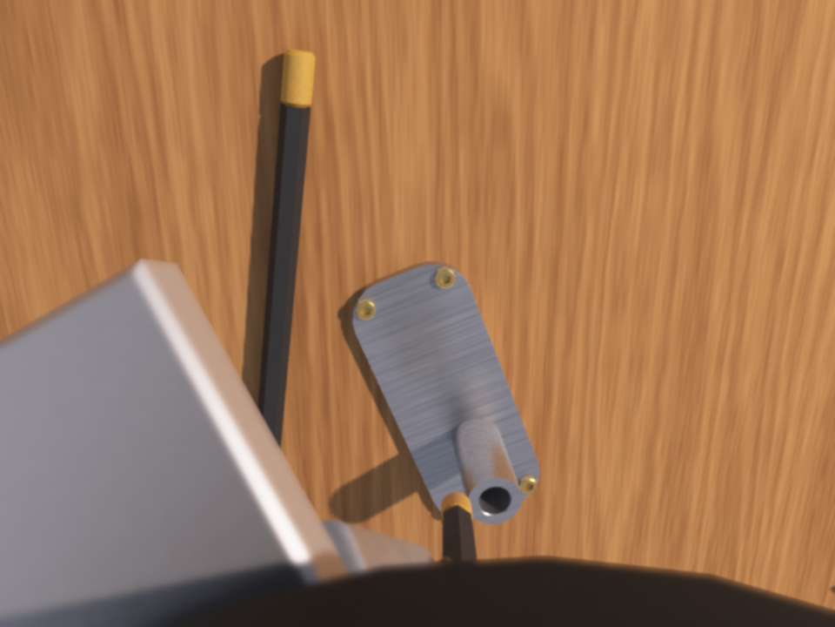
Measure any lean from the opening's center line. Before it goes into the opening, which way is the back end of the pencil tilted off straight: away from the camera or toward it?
The back end is tilted 22° toward the camera.
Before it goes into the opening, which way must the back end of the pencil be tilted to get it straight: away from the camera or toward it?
The back end must be tilted 22° away from the camera.
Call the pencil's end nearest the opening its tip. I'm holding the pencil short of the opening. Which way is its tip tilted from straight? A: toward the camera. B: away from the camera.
B
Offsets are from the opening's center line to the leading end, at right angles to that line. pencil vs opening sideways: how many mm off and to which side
10 mm, left
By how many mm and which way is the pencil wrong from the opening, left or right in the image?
10 mm left
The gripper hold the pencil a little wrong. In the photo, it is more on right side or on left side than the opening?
Left side
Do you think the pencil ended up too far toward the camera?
Yes
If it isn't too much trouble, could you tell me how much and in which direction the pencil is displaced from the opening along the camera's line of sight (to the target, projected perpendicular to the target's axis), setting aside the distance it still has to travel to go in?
8 mm toward the camera
